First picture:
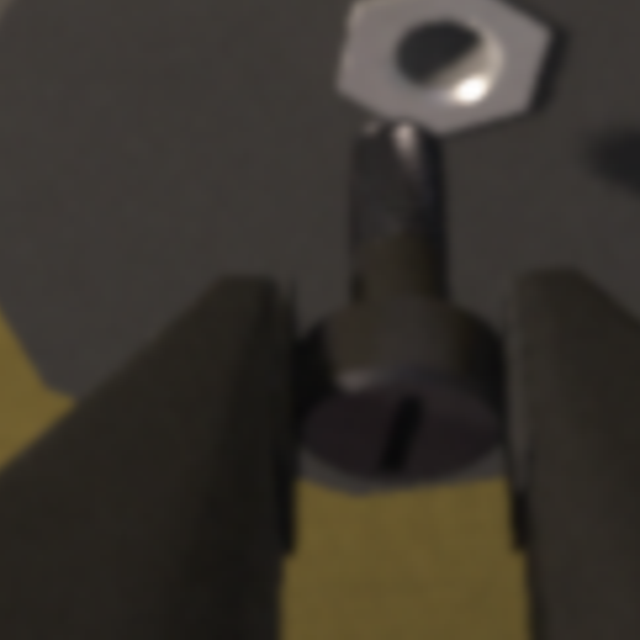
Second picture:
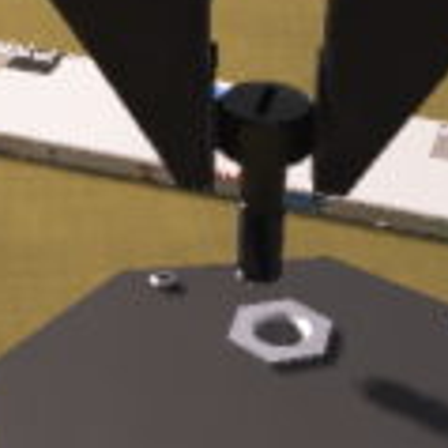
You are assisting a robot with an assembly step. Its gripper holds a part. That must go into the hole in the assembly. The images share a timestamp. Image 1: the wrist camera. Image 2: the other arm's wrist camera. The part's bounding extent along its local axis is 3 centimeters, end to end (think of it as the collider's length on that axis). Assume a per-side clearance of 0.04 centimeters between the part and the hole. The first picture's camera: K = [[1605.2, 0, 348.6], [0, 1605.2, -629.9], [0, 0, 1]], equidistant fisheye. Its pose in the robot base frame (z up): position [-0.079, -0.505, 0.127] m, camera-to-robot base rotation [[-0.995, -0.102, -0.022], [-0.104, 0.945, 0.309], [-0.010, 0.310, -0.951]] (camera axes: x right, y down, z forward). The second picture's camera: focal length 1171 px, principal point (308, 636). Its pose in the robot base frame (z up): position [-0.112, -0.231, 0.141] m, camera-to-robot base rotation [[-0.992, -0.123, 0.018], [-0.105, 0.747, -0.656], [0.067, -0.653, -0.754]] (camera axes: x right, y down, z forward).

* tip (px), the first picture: (396, 148)
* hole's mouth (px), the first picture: (443, 62)
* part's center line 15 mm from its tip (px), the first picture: (399, 283)
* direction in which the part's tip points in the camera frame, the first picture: [0.01, -0.31, 0.95]
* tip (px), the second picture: (259, 273)
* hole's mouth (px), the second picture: (280, 329)
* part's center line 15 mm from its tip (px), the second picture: (262, 190)
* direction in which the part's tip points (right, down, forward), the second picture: [-0.07, 0.65, 0.75]
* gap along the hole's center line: 11.0 mm
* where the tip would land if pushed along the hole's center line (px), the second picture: (256, 327)
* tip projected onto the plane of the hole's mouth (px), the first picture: (395, 62)
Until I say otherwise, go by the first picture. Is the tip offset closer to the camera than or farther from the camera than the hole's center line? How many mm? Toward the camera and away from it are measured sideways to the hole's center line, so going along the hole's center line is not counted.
0.3 mm closer
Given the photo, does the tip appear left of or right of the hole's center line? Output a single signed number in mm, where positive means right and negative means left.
-4.2
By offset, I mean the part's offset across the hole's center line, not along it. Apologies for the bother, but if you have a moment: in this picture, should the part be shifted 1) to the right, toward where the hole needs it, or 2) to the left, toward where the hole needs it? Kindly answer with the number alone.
1
